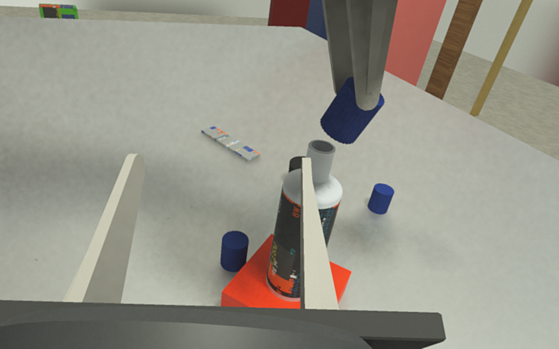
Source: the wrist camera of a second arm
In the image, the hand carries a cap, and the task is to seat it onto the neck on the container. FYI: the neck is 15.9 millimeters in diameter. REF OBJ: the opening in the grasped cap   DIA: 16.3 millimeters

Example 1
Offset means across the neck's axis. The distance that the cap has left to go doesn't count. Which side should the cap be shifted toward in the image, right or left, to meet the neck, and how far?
Left, 6.2 mm
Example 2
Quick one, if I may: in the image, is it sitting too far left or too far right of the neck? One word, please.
right
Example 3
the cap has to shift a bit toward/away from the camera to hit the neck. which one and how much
away, 7.5 mm
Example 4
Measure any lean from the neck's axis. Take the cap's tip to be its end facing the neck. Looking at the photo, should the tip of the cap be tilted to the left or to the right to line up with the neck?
To the right.
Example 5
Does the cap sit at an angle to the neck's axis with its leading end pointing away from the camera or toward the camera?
away
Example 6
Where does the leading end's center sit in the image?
[337, 129]
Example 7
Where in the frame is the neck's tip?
[322, 146]
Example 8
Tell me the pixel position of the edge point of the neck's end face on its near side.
[320, 152]
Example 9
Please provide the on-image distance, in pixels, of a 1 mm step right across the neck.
1.8
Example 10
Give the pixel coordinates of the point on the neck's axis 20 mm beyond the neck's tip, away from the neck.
[329, 114]
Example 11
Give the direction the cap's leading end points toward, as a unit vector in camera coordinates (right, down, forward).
[-0.41, 0.64, 0.65]
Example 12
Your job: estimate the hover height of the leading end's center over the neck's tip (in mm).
15.5 mm
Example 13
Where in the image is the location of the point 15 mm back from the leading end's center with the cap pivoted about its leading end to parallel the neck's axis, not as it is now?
[344, 103]
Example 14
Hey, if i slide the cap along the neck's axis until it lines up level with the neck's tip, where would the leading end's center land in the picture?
[331, 154]
